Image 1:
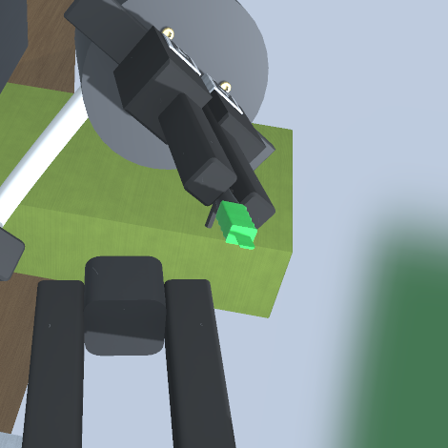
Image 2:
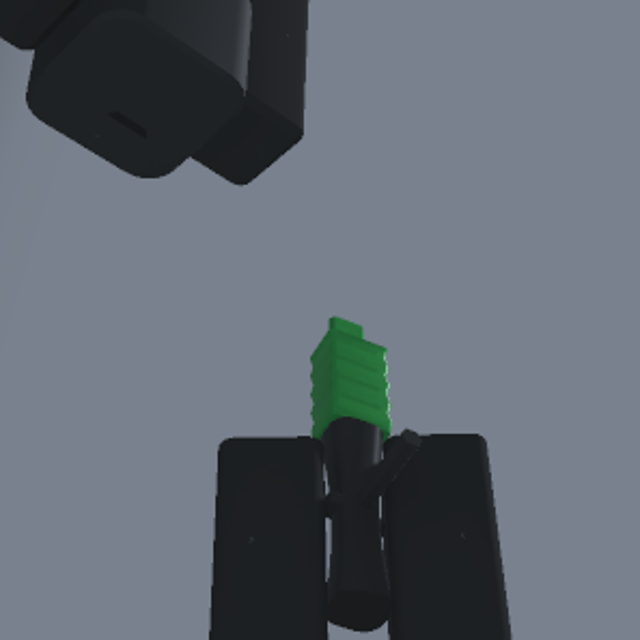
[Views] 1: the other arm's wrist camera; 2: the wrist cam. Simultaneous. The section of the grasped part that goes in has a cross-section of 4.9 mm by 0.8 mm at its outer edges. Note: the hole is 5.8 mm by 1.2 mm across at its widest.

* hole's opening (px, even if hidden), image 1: [128, 274]
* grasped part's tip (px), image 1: [246, 247]
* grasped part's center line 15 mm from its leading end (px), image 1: [233, 219]
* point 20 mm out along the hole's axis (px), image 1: [126, 225]
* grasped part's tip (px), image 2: [347, 323]
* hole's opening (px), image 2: [129, 123]
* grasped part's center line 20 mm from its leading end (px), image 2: [351, 436]
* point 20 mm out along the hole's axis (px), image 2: [111, 251]
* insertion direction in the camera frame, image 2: [-0.01, -0.82, 0.58]
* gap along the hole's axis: 12.0 mm
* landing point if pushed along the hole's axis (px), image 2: [348, 251]
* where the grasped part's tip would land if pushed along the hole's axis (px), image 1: [253, 277]
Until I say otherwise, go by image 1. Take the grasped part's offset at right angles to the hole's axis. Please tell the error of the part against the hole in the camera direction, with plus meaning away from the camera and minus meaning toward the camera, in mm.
+7.1 mm
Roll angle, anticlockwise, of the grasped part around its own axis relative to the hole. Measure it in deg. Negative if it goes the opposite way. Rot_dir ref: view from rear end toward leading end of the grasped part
+15
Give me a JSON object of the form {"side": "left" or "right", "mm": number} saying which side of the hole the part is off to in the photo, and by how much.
{"side": "right", "mm": 31.9}
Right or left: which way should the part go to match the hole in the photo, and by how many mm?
Left, 31.9 mm
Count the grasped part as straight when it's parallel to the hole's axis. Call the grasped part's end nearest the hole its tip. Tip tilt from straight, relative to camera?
8° toward the camera.
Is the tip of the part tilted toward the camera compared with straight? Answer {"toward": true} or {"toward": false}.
{"toward": true}
